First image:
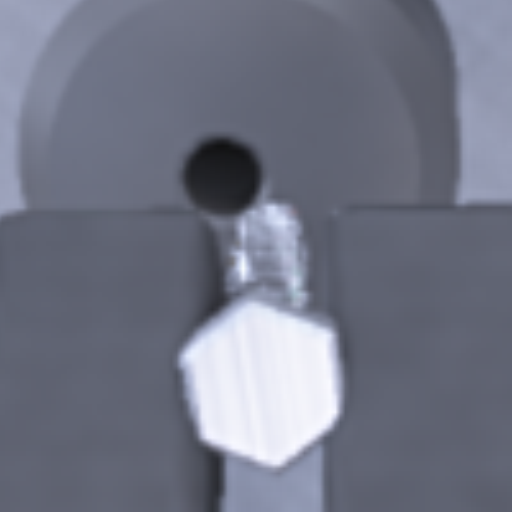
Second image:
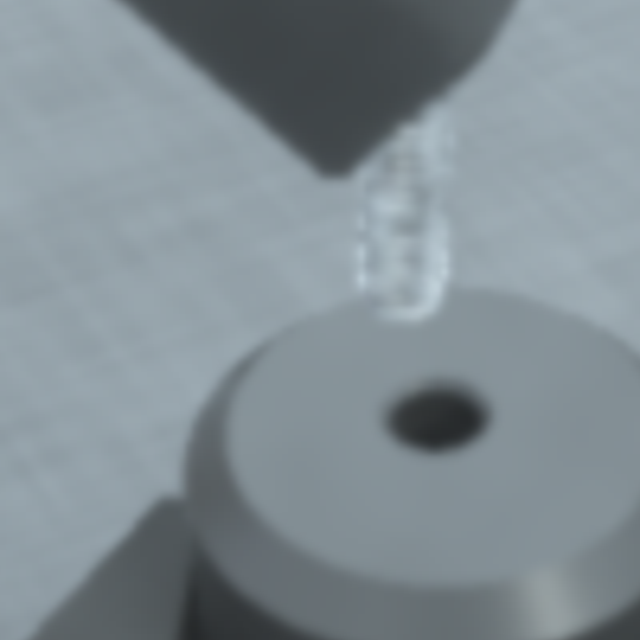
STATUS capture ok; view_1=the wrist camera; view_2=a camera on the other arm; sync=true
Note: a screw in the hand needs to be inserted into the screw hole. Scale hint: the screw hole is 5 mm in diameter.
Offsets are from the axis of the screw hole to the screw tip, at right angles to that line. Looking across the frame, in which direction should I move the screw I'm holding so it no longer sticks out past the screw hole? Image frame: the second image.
To the right.
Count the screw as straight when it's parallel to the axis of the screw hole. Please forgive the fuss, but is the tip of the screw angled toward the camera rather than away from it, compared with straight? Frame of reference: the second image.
No
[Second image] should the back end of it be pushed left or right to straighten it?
left
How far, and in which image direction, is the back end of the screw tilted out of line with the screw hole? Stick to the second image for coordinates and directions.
3° to the right
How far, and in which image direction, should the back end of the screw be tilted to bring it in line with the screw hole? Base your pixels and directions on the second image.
3° to the left
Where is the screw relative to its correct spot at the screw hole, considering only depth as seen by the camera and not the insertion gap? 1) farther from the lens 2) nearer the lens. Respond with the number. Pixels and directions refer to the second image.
2
